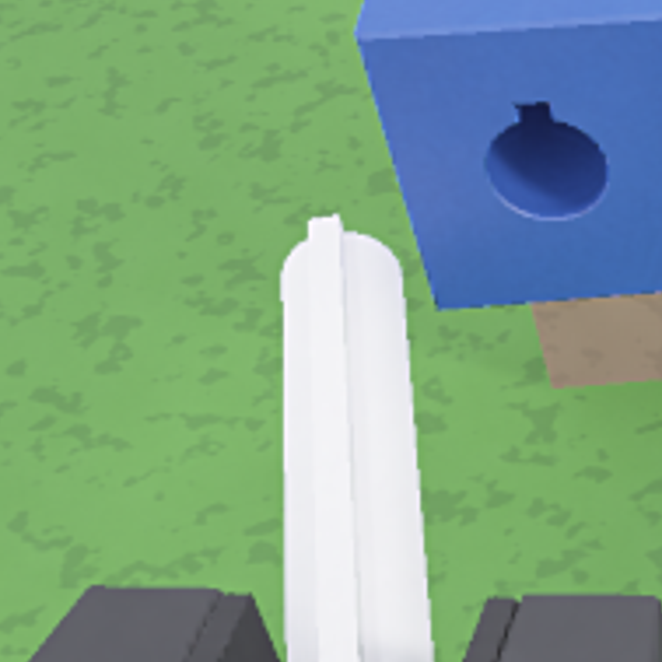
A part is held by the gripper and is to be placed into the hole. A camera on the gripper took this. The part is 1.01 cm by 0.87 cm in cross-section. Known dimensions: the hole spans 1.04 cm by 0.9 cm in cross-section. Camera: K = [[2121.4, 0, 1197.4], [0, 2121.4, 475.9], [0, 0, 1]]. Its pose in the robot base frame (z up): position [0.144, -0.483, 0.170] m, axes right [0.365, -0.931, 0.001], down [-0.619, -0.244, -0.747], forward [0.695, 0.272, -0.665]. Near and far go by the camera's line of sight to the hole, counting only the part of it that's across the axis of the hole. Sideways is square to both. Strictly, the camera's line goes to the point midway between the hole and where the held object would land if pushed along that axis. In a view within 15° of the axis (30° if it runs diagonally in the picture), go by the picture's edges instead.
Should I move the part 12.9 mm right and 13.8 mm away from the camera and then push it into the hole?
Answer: No. That move goes the wrong way. Swing the part's rear end 9 deg left and 4 deg away from the camera, pivoting on its tip. Shift the part 12.9 mm right and 13.8 mm towards the camera. Then guide it straight in.
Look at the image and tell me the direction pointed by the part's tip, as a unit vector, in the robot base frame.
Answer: [0.77, 0.64, 0.00]
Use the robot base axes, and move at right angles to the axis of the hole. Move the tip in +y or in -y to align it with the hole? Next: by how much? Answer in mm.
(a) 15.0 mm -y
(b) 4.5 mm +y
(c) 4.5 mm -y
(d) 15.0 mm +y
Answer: a
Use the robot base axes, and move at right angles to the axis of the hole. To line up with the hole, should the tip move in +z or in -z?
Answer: +z
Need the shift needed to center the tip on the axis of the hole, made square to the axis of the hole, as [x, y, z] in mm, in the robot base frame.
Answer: [8.4, -15.0, 7.9]
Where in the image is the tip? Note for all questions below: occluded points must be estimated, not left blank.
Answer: [342, 278]
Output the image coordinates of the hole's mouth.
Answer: [547, 170]
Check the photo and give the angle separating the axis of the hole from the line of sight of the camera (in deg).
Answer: 34
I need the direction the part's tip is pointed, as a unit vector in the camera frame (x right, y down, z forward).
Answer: [-0.31, -0.63, 0.71]
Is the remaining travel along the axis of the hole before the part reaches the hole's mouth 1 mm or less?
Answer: Yes
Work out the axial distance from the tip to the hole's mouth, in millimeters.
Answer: 0.9
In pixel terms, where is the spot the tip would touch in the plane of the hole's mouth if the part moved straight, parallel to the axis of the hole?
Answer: [344, 271]
